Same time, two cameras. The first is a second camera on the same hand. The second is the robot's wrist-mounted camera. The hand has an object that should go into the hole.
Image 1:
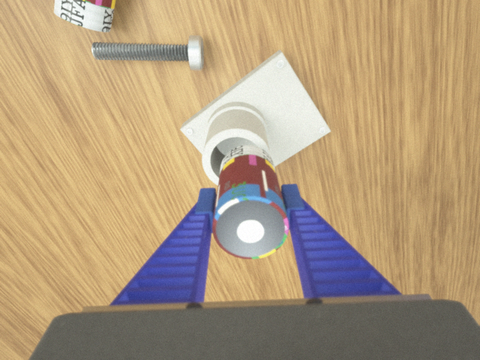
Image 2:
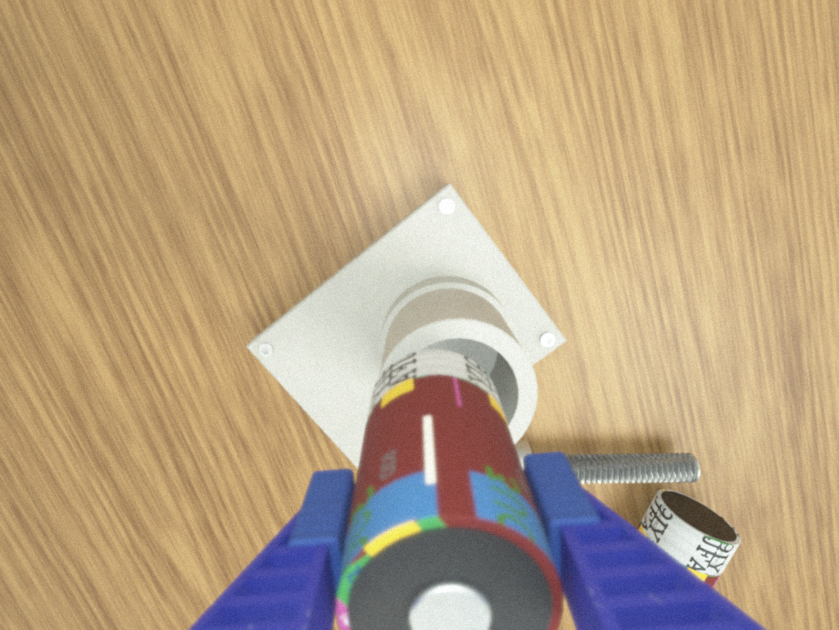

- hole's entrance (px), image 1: (236, 161)
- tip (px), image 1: (247, 170)
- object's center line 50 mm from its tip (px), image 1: (249, 215)
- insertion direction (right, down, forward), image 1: [0.00, -0.50, 0.87]
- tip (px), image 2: (433, 409)
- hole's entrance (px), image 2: (457, 396)
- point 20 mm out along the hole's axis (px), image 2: (464, 430)
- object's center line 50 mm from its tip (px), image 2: (445, 555)
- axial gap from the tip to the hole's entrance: 9.9 mm
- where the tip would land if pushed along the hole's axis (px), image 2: (432, 394)
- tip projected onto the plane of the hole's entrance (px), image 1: (247, 163)
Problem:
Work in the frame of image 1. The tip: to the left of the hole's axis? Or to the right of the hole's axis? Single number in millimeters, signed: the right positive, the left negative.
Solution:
+6.7
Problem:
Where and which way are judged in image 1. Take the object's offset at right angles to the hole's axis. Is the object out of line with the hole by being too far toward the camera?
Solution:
No
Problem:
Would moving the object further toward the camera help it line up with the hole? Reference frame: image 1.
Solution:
Yes
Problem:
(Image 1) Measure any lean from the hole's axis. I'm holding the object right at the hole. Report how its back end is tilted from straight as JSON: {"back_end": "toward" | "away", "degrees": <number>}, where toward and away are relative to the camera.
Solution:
{"back_end": "toward", "degrees": 3}
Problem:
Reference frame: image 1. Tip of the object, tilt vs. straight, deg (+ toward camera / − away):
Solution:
-3°
